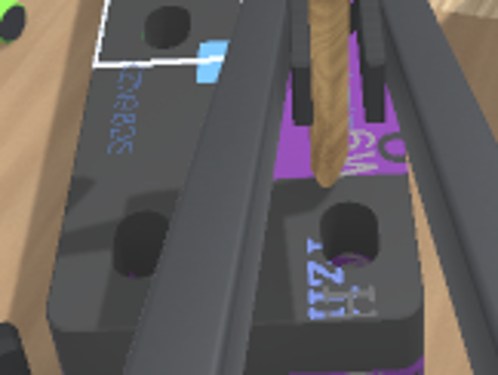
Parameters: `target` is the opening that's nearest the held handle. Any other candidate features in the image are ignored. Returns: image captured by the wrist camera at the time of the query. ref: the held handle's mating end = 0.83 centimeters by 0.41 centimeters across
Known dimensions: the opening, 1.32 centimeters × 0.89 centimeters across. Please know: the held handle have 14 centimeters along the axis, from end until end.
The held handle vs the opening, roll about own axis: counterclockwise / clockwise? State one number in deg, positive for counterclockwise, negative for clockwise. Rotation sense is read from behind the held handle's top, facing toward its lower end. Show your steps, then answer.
Across its lower end, its midline runs from (323, 173) to (336, 179)
Matched to the opening, that would run from (322, 176) to (337, 176)
So it's rolled about 30° clockwise
So: -30

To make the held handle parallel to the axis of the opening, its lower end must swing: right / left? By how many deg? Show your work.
Lower end at (330, 176)
20 mm back along its center line: (328, 79)
If it were straight, that would be at (324, 82)
The difference has a component of 4.6 px right
At about 6.71 px/mm, that's 4.6 / 6.71 = 0.7 mm
Its top leans asin(0.7 / 20) = 2° that way, so its lower end points left
So: Right, 2°

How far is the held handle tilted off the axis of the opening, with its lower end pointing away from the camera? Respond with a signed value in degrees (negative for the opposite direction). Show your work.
If it were straight, the held handle would be seen about 44° from end-on
It's seen about 45° from end-on
Its top leans 45 - 44 = 1° away from the camera, so its lower end points toward the camera
So: -1

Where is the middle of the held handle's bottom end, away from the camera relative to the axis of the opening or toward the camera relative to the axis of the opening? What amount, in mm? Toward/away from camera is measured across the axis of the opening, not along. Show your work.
Lower end at (330, 176), opening at (349, 234)
Gap along the axis ≈ 3.0 mm
Pushed straight in, it lands at (330, 189)
Its miss has a component of 45.6 px away from the camera
Scale that way ≈ 4.88 px/mm
Offset = 45.6 / 4.88 = 9.3 mm
So: Away, 9.3 mm
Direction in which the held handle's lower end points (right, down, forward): [0.04, 0.84, 0.54]
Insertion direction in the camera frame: [0.08, 0.82, 0.56]
